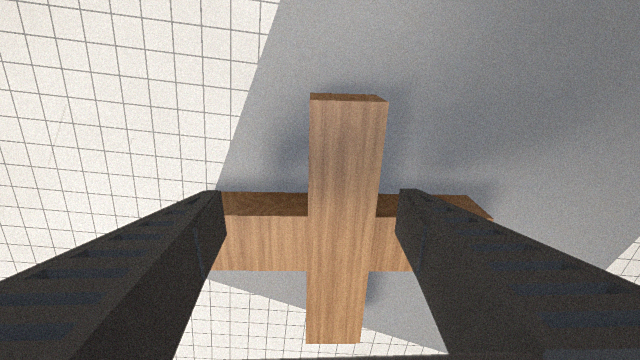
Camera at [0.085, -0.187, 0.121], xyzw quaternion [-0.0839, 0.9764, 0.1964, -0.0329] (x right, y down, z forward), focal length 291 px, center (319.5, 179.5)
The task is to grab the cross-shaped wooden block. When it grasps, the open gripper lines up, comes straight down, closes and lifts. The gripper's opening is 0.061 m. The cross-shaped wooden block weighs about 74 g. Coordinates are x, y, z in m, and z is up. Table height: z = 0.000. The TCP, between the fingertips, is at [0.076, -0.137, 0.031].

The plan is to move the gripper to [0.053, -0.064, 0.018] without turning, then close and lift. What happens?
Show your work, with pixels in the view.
Open fingertips: [272, 336] and [394, 333]
Their height above the table: 0.018 m
Way in: clear.
The fingers overlap it by 0.004 m from their tips.
Width at the pads: 0.026 m
Once gripped, the pads press on it head-on.
Weight: about 74 g
Center of mass: [337, 230], 0.054 m horizontally from the middle of where it's gripped
The pads can hold that.
Answer: It's held firmly, and lifts cleanly.

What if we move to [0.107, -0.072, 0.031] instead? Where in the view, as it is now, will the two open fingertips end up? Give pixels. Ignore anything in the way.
[144, 336] and [287, 332]

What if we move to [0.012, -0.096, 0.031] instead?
[372, 317] and [512, 314]

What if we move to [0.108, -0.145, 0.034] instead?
[120, 183] and [312, 181]
